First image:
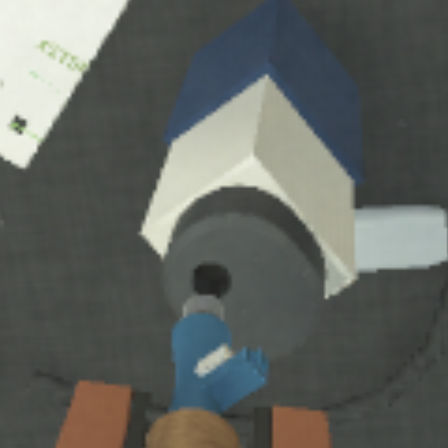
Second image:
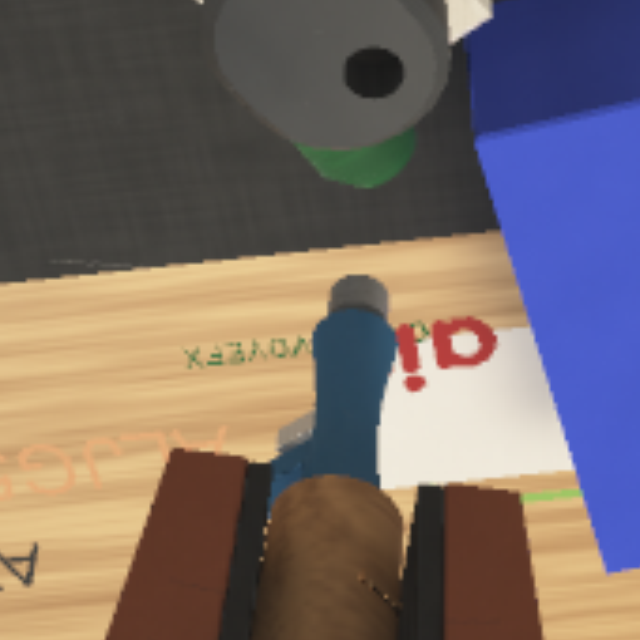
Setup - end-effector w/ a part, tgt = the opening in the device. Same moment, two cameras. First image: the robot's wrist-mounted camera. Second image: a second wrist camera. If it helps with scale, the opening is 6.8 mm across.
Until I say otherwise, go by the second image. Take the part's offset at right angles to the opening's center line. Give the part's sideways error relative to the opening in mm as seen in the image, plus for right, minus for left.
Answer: -1.5 mm

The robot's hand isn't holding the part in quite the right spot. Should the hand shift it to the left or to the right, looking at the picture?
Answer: It should shift it to the right.

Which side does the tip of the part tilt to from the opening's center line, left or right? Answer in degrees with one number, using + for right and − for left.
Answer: +4

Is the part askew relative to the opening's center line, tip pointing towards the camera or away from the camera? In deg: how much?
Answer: away, 2 degrees

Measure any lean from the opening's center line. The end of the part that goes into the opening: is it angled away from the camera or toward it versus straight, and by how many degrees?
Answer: Away from the camera, 2°

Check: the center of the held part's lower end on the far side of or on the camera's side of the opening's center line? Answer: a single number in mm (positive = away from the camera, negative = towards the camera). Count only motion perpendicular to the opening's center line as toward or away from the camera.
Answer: +9.3
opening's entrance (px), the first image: [211, 280]
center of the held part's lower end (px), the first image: [203, 311]
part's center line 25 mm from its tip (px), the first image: [194, 427]
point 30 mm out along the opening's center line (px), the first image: [189, 387]
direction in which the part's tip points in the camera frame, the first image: [0.03, -0.33, 0.94]
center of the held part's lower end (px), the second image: [359, 296]
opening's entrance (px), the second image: [373, 73]
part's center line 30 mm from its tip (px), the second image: [335, 536]
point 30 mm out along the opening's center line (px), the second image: [375, 256]
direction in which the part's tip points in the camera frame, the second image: [0.06, -0.47, 0.88]
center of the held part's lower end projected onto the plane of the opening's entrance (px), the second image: [360, 141]
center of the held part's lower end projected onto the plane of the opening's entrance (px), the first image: [220, 230]
